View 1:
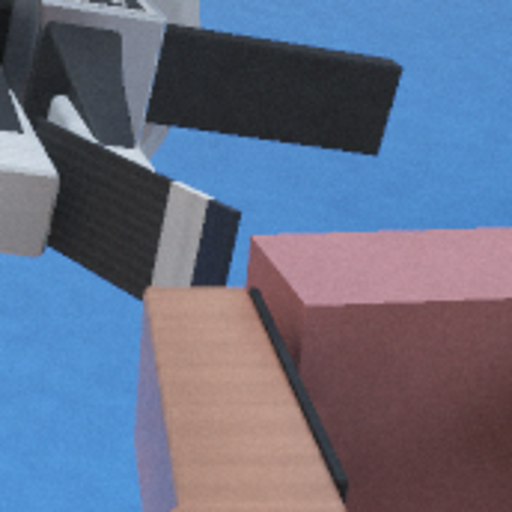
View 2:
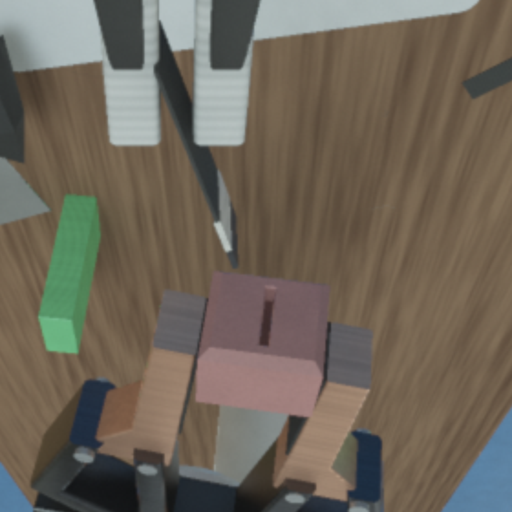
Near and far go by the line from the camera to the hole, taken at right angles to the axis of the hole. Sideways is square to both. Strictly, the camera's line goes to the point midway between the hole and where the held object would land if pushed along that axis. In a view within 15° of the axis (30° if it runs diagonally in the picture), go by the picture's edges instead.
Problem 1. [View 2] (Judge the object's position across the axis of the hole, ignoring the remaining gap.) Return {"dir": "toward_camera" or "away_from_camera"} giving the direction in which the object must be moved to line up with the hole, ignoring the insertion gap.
{"dir": "toward_camera"}
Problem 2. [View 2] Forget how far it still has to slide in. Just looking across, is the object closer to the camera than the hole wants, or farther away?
farther away
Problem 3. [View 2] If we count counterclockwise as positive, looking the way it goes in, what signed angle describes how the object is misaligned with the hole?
9°
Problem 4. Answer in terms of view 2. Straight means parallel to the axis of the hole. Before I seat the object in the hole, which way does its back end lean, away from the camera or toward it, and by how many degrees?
Away from the camera, by 2 degrees.
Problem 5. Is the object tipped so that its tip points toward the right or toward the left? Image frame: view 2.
Its tip points toward the right.
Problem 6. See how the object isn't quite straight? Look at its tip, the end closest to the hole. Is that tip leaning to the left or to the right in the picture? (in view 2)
Right
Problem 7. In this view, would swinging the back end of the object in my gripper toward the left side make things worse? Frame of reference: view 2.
Yes
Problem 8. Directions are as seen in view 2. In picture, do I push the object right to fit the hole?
Yes
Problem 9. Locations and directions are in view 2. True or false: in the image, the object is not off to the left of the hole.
False
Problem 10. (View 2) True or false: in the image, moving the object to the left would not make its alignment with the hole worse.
False
